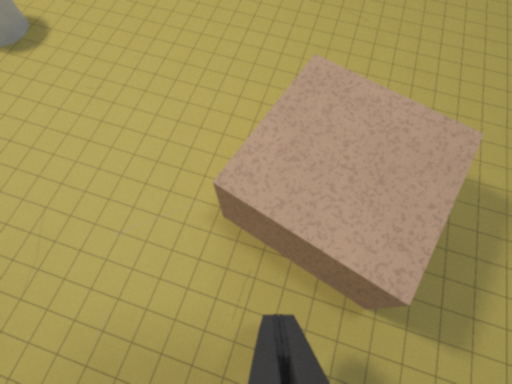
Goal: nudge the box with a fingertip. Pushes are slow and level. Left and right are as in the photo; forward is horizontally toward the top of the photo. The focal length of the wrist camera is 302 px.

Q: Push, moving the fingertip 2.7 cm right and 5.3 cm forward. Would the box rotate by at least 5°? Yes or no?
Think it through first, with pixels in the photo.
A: The push goes from [277, 327] to [328, 209].
In the photo, it goes mostly up.
The center of mass is at [340, 179]. Projected to the push's height, it's at [347, 166].
The push's line passes through the center of mass.
Pushing up, through the center of mass, slides it with almost no turn.
Answer: No

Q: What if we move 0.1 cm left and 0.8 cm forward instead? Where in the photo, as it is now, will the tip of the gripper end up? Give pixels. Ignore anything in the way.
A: [274, 306]

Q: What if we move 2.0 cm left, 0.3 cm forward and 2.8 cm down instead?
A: [234, 320]

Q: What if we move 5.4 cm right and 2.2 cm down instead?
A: [383, 326]

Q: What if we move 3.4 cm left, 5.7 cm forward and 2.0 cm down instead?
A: [211, 215]
